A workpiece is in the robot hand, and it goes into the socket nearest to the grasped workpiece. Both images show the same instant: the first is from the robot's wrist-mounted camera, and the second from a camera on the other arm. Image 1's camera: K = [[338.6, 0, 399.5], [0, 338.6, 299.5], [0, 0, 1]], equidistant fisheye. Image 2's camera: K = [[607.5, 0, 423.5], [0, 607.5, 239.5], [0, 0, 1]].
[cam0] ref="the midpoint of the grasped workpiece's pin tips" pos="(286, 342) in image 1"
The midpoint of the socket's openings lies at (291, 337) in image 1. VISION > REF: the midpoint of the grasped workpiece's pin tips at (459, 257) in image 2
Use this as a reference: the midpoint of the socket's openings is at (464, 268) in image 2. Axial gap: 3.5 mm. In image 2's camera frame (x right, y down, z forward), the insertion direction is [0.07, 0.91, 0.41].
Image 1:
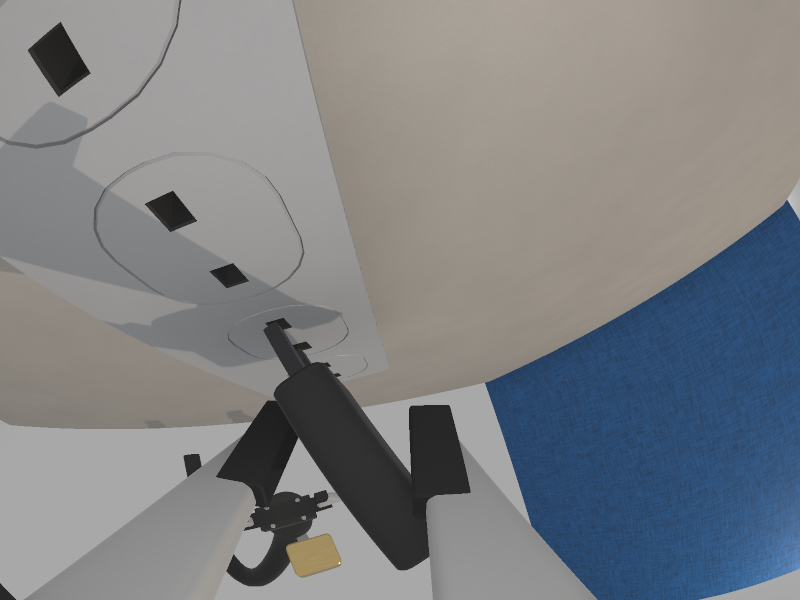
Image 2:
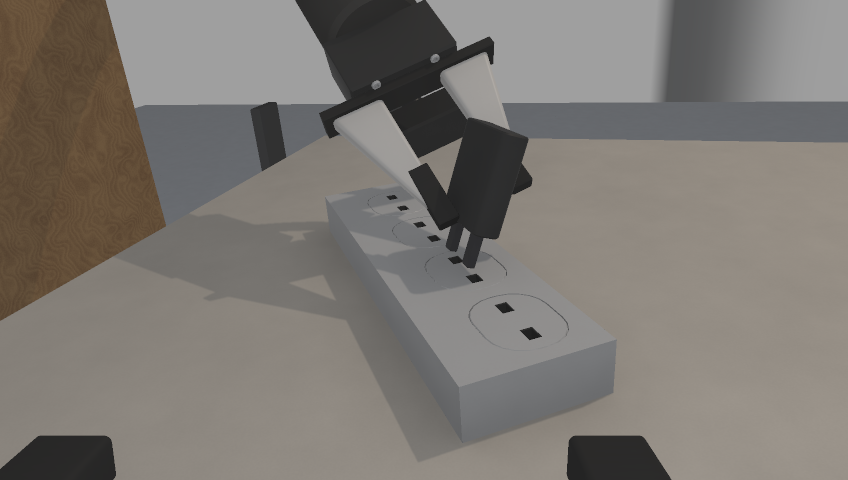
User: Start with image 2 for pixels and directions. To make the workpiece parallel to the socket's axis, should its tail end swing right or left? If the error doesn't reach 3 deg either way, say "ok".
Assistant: Left

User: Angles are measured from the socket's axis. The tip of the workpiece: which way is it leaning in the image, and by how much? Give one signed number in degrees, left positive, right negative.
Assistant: 19°

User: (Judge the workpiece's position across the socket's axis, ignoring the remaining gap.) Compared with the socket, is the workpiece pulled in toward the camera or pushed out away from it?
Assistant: Pushed out

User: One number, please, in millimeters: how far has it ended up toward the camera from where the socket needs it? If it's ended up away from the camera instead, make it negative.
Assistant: -5.4 mm

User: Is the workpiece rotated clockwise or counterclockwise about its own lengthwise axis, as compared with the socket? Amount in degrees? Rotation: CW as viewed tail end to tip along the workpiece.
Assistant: Clockwise, 2 deg

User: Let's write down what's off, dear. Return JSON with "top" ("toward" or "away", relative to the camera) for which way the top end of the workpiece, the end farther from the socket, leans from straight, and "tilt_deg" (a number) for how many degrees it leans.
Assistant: {"top": "away", "tilt_deg": 9}

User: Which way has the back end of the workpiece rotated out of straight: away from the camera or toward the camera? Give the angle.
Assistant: Away from the camera, 9°

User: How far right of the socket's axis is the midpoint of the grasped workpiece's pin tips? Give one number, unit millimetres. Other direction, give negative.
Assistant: -2.5

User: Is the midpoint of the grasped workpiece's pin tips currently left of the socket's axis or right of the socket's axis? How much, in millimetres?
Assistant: Left, 2.5 mm
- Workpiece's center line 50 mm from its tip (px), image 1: (387, 490)
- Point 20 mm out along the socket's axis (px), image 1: (303, 399)
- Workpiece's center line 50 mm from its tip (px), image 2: (488, 158)
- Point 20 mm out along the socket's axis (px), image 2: (462, 230)
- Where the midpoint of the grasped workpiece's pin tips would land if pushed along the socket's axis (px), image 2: (459, 264)
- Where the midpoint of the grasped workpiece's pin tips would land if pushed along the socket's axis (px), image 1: (284, 331)
